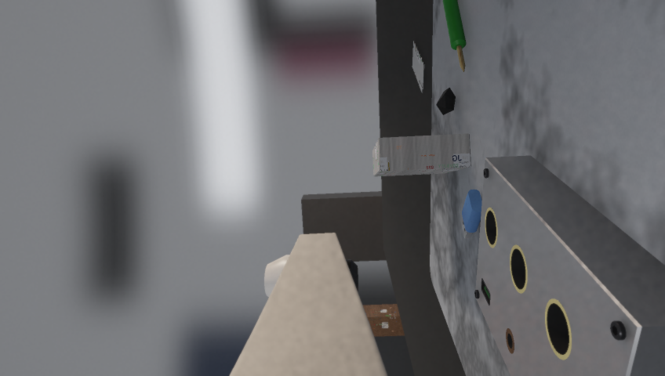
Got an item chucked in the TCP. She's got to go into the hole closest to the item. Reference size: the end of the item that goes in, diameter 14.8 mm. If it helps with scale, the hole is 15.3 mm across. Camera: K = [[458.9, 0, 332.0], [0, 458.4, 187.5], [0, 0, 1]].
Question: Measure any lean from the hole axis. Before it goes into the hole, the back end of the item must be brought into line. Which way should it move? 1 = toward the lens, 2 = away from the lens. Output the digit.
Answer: 1

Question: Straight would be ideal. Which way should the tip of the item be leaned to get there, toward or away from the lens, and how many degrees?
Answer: Away from the lens, 4°

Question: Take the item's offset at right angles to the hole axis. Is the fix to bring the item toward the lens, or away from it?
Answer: Away from the lens, 2.8 mm.

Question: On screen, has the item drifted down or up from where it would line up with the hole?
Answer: Down

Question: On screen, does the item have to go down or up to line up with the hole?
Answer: Up

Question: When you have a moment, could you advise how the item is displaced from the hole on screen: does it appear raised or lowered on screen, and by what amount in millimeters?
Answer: Lowered, 1.6 mm

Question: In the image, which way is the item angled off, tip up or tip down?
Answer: Tip down
